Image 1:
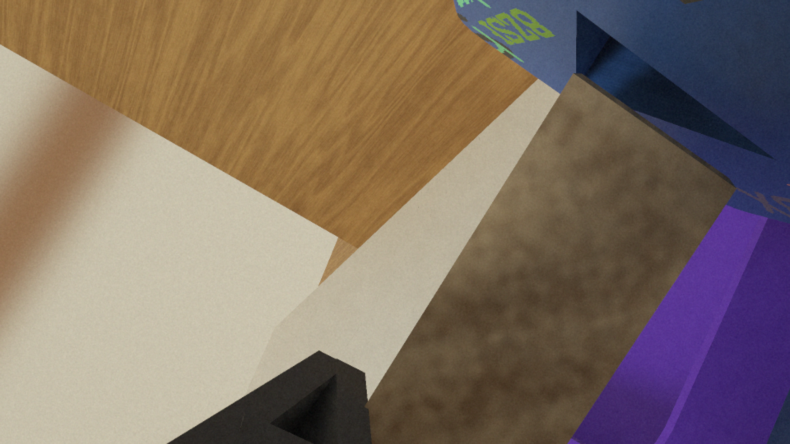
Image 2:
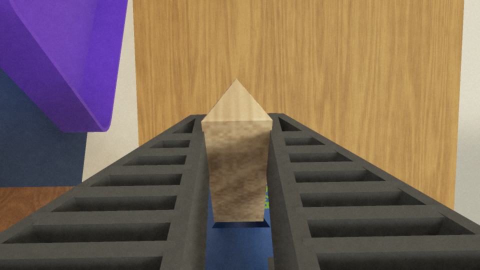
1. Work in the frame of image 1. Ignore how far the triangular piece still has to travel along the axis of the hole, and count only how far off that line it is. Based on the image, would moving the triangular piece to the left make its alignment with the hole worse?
No
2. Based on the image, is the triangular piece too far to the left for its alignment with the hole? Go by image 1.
No
